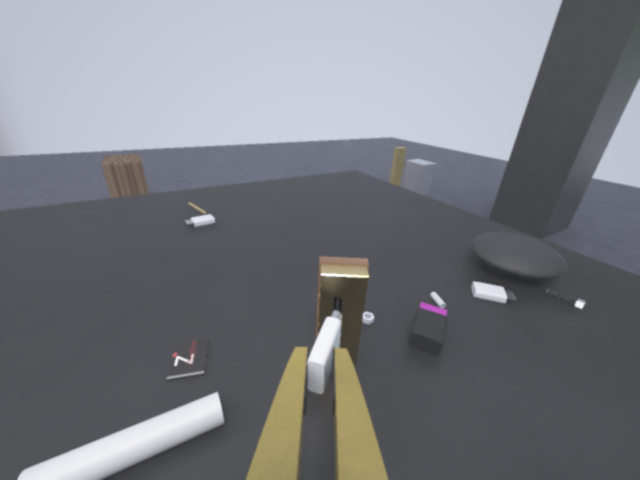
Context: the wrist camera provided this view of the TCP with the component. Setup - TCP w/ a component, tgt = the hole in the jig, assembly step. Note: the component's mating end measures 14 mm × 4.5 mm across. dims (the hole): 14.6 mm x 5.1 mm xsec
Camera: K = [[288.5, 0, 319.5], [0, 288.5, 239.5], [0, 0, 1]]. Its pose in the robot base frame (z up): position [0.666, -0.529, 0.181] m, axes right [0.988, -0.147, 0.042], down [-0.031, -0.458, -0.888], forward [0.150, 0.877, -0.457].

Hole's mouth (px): [337, 306]
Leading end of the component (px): [337, 320]
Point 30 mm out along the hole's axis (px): [339, 344]
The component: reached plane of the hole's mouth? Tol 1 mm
No
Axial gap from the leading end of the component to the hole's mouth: 20 mm
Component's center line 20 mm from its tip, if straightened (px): [338, 349]
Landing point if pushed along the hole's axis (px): [336, 298]
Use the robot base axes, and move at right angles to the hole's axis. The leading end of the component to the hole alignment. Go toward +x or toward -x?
+x
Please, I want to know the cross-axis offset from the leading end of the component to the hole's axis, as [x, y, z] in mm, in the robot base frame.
[1.1, -0.2, -6.5]
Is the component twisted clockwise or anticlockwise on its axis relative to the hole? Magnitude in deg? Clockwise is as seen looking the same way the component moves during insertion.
1° anticlockwise
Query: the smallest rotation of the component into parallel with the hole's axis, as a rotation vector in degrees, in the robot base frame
[0, 0, 17]
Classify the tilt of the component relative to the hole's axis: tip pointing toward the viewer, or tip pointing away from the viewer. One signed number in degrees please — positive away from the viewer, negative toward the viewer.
+2
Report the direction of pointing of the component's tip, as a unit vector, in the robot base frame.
[0.45, 0.89, 0.00]
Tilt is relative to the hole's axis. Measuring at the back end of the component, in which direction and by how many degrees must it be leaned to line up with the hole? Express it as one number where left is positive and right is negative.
-17°
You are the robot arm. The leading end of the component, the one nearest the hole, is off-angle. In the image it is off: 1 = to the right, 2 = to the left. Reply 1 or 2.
1
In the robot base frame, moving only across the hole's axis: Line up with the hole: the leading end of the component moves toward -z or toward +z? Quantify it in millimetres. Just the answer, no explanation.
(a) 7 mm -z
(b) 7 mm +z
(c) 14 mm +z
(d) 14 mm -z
a
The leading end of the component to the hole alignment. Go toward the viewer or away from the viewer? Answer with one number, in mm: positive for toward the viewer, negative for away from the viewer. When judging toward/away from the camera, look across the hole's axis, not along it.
-7
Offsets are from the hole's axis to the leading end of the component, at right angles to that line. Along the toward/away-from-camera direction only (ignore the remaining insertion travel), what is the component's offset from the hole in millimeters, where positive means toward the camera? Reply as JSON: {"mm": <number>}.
{"mm": 7}
